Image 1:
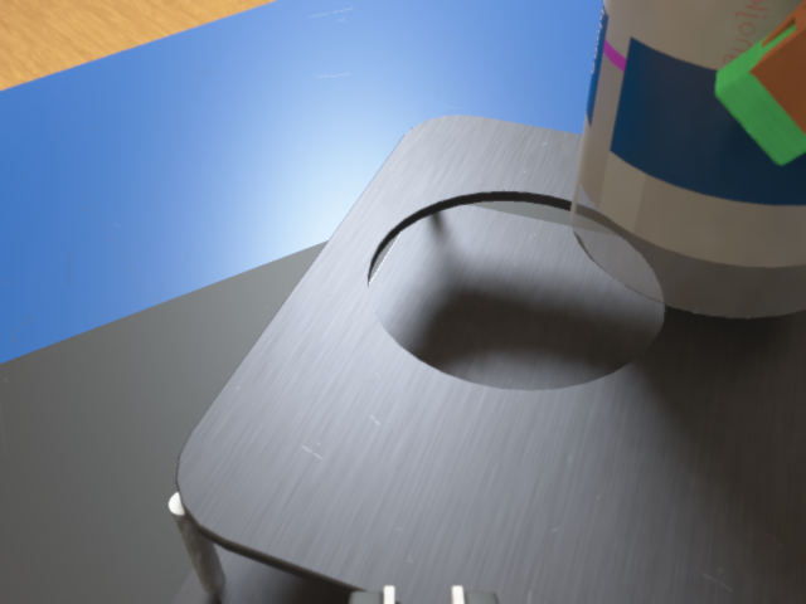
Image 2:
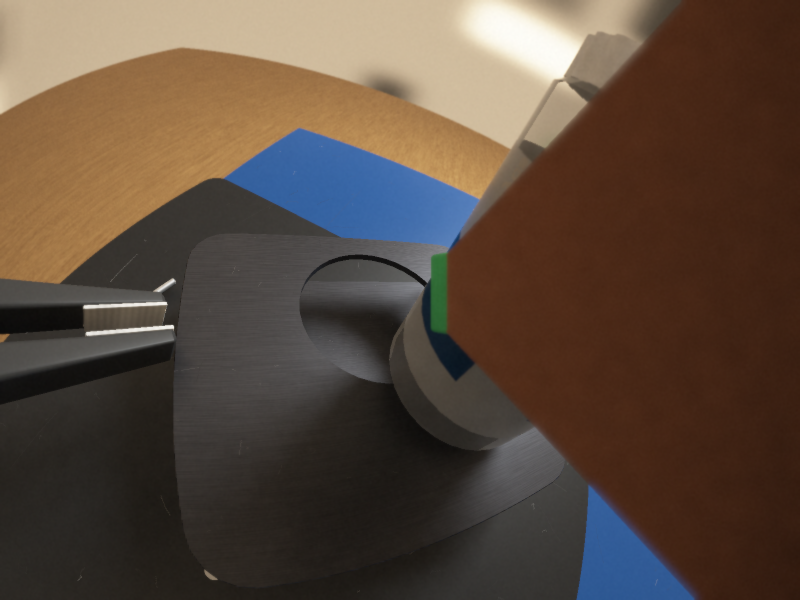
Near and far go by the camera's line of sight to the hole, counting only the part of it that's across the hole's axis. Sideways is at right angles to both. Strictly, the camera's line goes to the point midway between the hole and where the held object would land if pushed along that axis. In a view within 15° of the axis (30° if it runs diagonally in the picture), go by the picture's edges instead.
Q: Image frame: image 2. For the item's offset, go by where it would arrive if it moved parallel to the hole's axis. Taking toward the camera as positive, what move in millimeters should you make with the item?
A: -9 mm
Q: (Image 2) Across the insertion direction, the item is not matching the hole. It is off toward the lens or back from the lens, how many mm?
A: Toward the lens, 9 mm.
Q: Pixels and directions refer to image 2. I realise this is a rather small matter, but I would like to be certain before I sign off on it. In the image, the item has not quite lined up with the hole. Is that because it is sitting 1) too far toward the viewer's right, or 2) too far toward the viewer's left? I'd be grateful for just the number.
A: 1
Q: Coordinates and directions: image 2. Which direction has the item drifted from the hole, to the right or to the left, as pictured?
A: It has drifted to the right.
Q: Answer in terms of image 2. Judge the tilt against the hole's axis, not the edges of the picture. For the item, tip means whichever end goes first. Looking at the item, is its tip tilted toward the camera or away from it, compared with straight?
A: toward
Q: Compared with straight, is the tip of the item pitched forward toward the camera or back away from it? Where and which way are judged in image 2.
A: The tip is pitched forward toward the camera.
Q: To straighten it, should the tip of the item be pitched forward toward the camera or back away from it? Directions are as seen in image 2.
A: The tip should be pitched back away from the camera.
